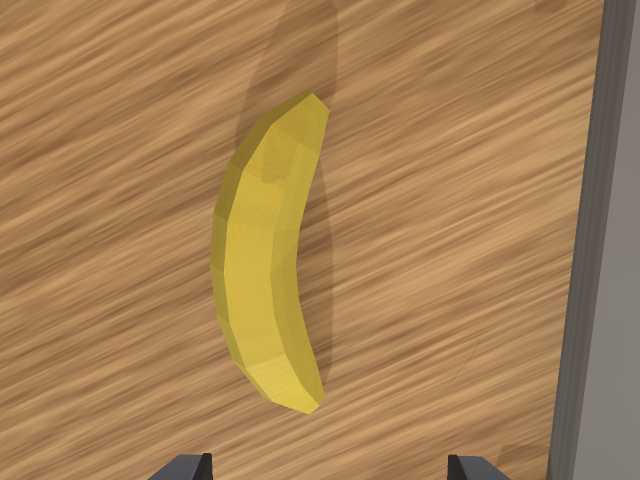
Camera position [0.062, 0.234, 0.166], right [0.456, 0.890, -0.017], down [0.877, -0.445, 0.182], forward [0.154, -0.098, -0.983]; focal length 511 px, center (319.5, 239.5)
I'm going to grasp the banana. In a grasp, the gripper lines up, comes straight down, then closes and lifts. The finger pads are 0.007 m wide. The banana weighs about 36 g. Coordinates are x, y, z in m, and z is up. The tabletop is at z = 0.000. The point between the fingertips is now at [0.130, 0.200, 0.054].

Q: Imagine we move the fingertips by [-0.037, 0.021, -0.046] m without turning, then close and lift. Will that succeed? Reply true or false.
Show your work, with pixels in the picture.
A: Open fingertips: [244, 255] and [424, 255]
Their height above the table: 0.008 m
Way in: a finger hits the banana at [234, 273].
Answer: false

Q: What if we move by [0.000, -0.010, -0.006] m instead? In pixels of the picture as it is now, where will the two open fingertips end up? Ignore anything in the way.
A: [185, 465] and [406, 467]

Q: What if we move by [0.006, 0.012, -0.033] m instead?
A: [280, 400] and [466, 401]

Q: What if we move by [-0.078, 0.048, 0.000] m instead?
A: [231, 75] and [503, 73]

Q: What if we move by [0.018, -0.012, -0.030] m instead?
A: [229, 467] and [413, 469]
